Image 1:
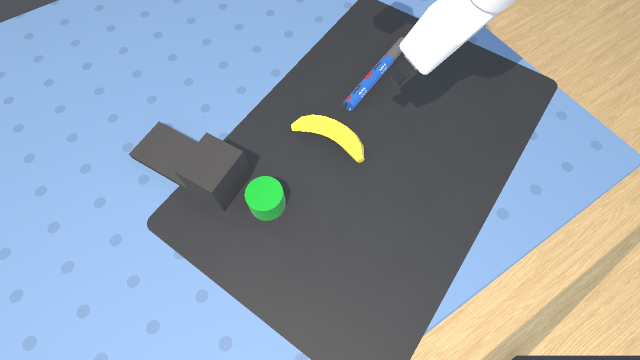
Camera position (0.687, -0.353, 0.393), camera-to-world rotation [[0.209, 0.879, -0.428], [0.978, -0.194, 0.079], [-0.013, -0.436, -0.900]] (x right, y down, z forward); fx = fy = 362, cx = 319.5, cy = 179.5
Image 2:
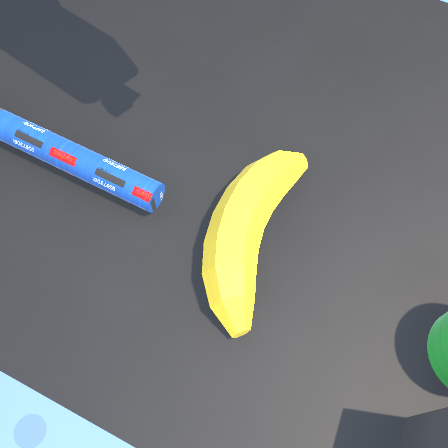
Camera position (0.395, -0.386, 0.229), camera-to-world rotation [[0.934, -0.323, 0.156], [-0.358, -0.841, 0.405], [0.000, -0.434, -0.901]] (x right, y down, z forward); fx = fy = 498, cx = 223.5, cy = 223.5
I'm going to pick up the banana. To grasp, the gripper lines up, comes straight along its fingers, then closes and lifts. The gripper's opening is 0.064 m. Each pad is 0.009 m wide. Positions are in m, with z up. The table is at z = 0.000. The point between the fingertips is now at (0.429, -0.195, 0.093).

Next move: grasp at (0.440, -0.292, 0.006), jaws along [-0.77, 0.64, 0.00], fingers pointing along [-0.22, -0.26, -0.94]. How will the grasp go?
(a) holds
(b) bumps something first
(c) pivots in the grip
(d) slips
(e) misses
a
